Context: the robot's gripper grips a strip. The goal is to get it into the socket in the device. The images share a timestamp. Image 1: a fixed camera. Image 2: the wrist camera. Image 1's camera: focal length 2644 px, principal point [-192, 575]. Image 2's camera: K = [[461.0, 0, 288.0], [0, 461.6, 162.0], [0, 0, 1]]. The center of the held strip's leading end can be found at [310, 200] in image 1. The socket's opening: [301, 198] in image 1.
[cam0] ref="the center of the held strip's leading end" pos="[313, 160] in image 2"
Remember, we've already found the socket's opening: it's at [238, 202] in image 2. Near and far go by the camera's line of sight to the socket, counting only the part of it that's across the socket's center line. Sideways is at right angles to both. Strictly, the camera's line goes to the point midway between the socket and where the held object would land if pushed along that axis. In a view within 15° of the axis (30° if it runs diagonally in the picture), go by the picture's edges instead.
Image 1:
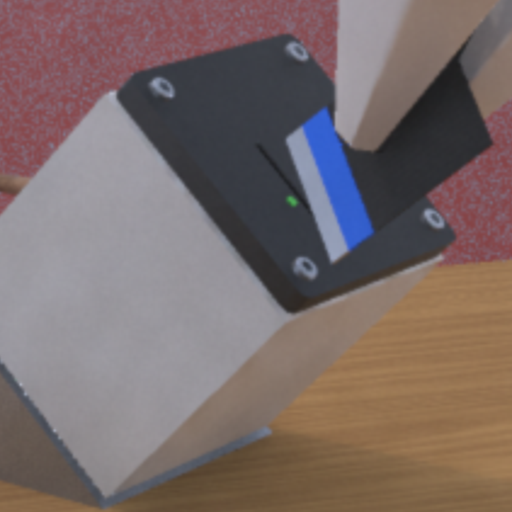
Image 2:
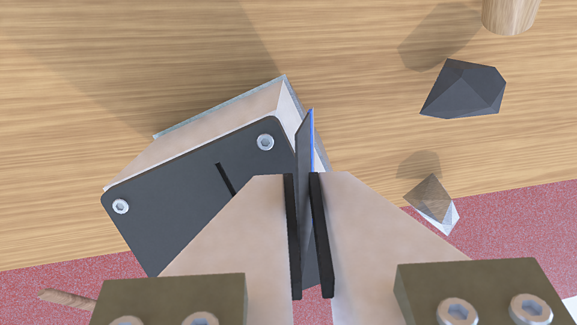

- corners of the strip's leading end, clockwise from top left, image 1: [286, 140], [289, 141], [334, 261], [331, 261]
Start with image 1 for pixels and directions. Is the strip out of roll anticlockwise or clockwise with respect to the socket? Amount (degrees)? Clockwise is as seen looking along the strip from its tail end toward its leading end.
clockwise, 23°
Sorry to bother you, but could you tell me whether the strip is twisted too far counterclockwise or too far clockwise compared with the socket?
Clockwise
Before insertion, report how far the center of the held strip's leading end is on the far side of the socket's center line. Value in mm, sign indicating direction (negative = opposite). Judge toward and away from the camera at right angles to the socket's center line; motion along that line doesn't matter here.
-29.1
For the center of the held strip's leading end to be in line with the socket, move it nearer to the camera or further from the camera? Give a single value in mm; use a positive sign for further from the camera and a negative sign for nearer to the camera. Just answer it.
29.1
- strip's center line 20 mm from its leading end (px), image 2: [306, 183]
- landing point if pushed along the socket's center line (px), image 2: [311, 141]
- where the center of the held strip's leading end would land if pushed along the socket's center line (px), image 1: [250, 261]
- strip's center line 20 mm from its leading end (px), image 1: [392, 136]
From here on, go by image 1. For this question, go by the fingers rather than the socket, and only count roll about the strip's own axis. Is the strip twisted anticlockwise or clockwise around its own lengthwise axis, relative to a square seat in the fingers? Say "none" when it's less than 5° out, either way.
none
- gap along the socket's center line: 17.5 mm
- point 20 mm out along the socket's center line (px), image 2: [228, 234]
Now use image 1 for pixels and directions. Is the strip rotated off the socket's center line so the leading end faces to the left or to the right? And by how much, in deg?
left, 7°
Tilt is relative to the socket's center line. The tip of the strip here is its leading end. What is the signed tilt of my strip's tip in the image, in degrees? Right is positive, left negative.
-7°
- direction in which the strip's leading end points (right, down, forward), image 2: [0.12, -0.24, 0.96]
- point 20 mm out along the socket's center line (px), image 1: [368, 130]
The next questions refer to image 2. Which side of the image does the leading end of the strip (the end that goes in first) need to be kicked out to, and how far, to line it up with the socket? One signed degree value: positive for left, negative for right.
6°
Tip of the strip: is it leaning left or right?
Right.
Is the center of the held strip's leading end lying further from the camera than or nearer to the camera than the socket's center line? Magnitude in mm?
nearer, 22.5 mm
